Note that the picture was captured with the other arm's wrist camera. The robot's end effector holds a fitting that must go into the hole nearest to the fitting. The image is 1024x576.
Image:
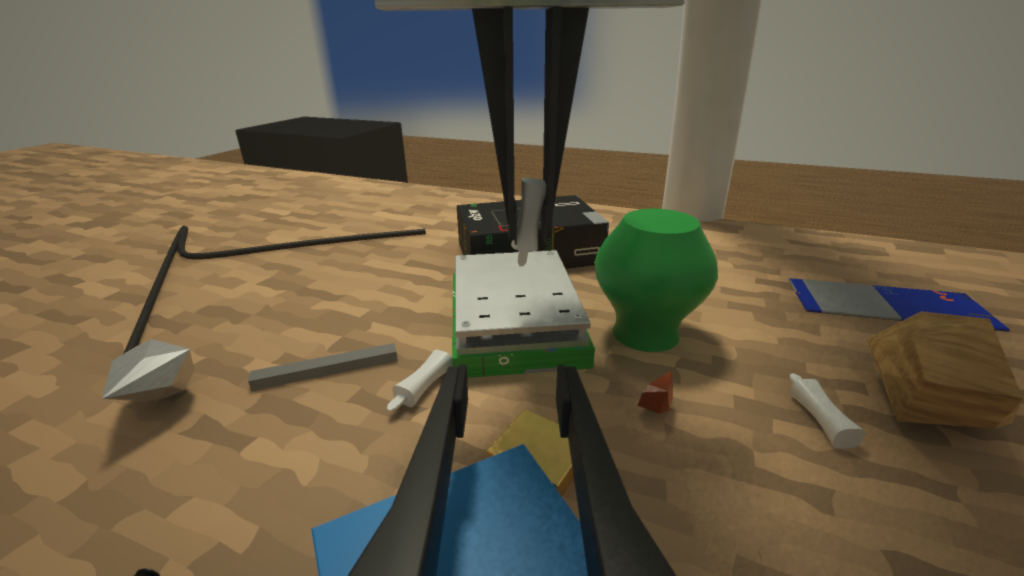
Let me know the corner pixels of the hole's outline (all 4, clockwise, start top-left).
(519,312), (529,312), (530,314), (520,315)
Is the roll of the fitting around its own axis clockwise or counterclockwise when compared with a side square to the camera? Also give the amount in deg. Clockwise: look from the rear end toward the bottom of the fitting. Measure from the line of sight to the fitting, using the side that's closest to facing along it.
Hard to tell from this view: probably between 9 degrees clockwise and 42 degrees counterclockwise. A closer look or another angle would help.
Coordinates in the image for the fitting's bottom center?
(521,266)
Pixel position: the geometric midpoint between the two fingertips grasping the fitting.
(529,237)
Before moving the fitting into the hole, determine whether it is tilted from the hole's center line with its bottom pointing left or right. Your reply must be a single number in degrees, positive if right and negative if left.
-9
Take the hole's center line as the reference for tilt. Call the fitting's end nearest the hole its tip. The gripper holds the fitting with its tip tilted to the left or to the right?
The tip is tilted to the left.
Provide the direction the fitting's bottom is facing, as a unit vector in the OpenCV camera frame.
[-0.15, 0.89, 0.44]
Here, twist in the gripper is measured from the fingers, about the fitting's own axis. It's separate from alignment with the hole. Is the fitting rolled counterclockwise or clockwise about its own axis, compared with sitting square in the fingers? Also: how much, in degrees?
Can't tell exactly from this view: somewhere between 45 degrees clockwise and 6 degrees counterclockwise. I'd look again from closer, or from another side.
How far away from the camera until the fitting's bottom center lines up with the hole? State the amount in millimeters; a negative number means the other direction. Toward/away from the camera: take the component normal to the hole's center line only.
-1
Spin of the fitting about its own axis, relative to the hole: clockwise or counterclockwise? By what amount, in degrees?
Hard to tell from this view: probably between 30 degrees clockwise and 22 degrees counterclockwise. A closer look or another angle would help.
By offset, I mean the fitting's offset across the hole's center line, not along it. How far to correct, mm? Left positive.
-2 mm
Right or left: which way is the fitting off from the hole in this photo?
It's off to the left.
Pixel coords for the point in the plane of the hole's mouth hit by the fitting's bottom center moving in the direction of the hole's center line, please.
(521,312)
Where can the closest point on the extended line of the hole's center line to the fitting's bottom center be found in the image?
(524,267)
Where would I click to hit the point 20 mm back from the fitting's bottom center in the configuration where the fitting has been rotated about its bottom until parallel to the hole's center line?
(520,229)
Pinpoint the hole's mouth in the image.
(524,313)
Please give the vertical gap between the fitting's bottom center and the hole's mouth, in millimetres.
27
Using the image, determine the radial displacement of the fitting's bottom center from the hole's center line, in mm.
2
